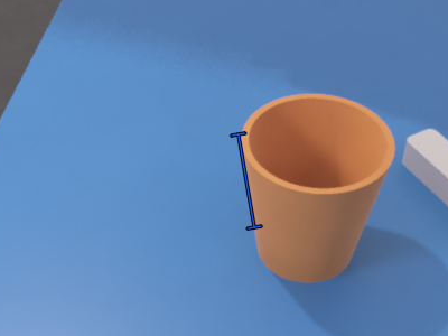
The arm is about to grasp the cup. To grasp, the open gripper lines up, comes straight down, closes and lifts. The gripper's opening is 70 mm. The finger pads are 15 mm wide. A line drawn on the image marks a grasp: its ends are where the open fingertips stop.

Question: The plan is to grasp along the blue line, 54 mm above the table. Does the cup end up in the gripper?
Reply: No.
